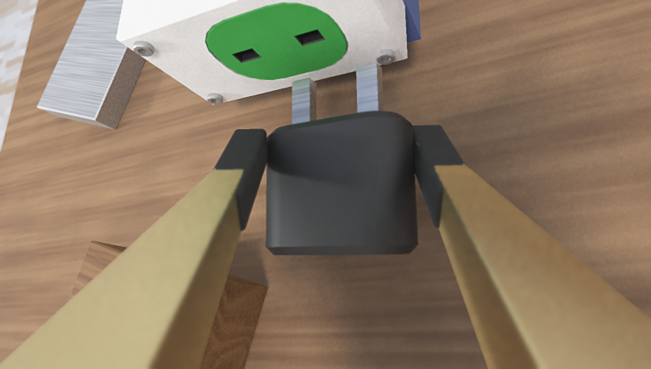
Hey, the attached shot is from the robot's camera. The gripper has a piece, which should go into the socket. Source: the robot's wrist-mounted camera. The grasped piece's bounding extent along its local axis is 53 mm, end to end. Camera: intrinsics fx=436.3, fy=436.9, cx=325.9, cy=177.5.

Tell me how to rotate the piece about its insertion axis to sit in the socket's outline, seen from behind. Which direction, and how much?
Clockwise, 4 degrees

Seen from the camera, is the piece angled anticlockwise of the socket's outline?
Yes

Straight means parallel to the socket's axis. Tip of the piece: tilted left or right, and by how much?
Left by 2°

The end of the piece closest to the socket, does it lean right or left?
It leans left.

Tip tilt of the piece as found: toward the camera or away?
As found, the tip is tilted 9° toward the camera.

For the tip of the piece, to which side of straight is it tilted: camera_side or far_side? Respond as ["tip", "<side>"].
["tip", "camera_side"]

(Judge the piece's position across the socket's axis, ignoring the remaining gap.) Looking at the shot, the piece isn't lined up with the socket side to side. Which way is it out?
Right

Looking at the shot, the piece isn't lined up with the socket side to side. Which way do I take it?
Left

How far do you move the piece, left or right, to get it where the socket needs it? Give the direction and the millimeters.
18 mm left

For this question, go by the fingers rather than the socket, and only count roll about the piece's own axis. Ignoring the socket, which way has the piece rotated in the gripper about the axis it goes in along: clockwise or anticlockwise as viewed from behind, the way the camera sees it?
anticlockwise

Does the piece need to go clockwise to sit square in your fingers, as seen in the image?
Yes

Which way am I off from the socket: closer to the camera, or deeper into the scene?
Deeper into the scene.

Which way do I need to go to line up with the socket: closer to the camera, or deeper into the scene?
Closer to the camera.

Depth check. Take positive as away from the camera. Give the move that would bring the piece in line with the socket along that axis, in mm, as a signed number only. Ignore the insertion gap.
-1
